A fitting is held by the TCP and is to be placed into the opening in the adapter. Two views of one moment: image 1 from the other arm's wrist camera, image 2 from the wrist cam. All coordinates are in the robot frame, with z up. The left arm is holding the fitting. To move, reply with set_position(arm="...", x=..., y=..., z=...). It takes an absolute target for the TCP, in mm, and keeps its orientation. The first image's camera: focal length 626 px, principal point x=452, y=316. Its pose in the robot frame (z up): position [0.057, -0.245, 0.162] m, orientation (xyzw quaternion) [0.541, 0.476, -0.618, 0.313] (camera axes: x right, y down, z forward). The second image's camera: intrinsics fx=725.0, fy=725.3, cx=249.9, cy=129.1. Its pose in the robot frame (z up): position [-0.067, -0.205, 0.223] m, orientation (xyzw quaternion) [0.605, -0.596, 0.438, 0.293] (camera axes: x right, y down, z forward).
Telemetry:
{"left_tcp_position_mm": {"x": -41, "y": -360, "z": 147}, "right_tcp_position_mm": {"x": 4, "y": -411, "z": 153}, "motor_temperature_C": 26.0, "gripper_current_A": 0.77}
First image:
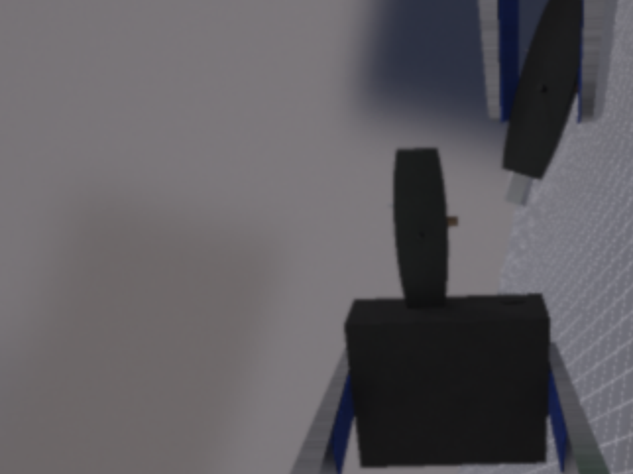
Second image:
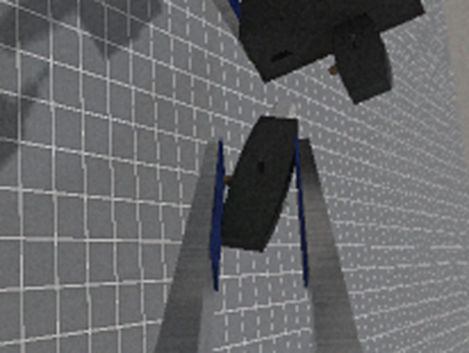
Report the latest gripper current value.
0.77 A

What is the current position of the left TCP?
{"x": -41, "y": -360, "z": 147}

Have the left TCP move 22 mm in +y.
set_position(arm="left", x=-41, y=-338, z=147)
